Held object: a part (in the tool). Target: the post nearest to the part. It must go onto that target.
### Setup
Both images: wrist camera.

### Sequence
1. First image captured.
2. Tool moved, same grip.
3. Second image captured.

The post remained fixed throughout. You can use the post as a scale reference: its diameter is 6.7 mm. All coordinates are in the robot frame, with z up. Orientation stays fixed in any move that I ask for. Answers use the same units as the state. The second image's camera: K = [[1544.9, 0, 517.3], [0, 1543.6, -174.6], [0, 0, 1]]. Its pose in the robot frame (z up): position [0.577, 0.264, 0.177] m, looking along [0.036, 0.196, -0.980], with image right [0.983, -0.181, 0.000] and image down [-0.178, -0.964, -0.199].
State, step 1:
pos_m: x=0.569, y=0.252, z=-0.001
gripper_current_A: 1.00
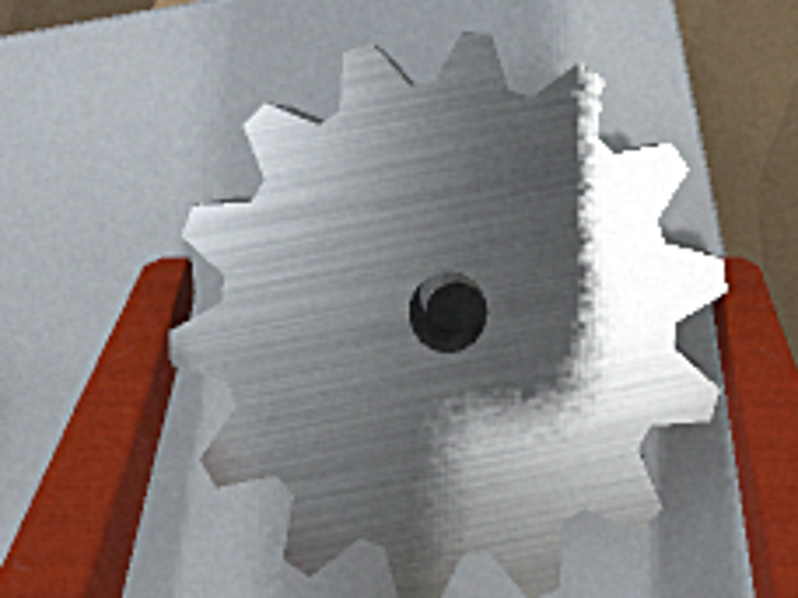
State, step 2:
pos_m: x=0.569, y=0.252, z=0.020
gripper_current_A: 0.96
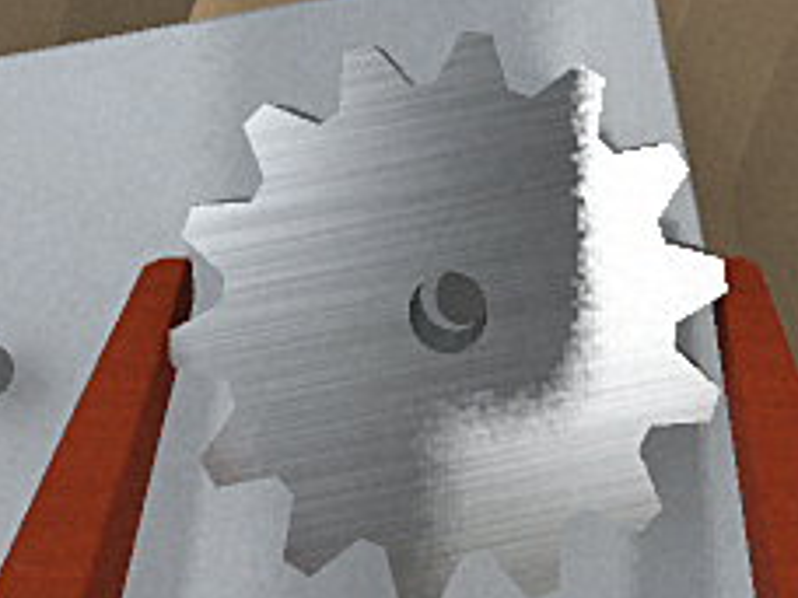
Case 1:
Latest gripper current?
0.96 A
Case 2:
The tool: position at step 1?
x=0.569, y=0.252, z=-0.001
